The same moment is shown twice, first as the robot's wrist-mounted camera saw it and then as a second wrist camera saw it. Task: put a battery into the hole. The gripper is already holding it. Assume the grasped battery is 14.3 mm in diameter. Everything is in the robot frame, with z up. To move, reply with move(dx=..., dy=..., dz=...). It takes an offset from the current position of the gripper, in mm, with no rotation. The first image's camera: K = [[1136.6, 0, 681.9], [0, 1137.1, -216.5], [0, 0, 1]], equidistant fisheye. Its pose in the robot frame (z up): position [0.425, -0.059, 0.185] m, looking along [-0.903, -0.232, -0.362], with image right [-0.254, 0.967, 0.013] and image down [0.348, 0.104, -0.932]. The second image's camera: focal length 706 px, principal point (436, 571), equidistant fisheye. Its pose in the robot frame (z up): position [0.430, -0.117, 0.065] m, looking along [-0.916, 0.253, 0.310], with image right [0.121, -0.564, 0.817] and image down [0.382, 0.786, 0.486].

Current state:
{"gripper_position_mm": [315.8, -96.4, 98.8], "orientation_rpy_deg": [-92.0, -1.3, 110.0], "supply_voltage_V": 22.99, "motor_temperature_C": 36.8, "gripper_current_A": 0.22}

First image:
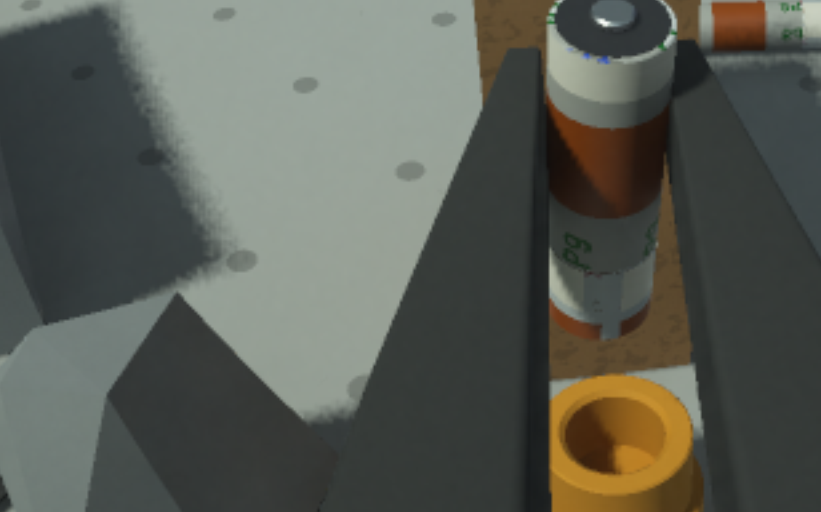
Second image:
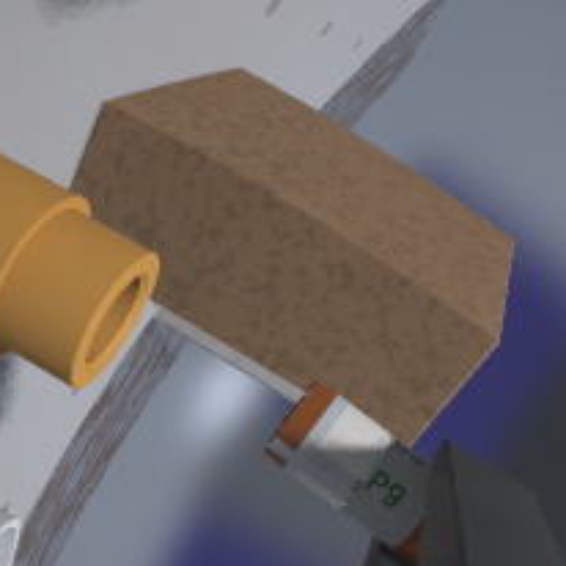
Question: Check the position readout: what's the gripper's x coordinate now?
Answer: 315.8
